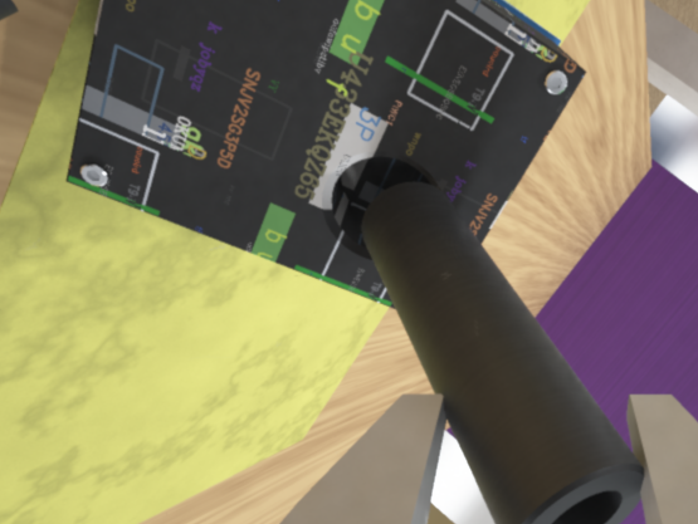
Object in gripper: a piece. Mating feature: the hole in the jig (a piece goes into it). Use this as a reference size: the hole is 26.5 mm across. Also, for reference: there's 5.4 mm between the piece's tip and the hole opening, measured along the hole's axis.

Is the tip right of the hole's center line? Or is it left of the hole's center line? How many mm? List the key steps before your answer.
Tip at (409, 224), hole at (385, 210)
Gap along the axis ≈ 5.4 mm
Pushed straight in, it lands at (410, 215)
Its miss has a component of 25.9 px right
Scale that way ≈ 4.06 px/mm
Offset = 25.9 / 4.06 = 6.4 mm
Answer: 6.4 mm right
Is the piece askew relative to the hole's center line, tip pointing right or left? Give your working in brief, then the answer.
Tip at (409, 224)
50 mm back along its center line: (488, 358)
If it were straight, that would be at (396, 349)
The difference has a component of 94.5 px right
At about 5.52 px/mm, that's 94.5 / 5.52 = 17.1 mm
Its rear end leans asin(17.1 / 50) = 20° that way, so its tip points left
Answer: Left
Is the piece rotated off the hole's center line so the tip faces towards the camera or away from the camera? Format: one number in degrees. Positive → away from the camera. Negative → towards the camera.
-2
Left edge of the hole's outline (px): (330, 199)
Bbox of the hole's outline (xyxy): [330, 159, 437, 255]
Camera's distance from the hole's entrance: 14.5 cm
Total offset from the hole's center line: 6.4 mm
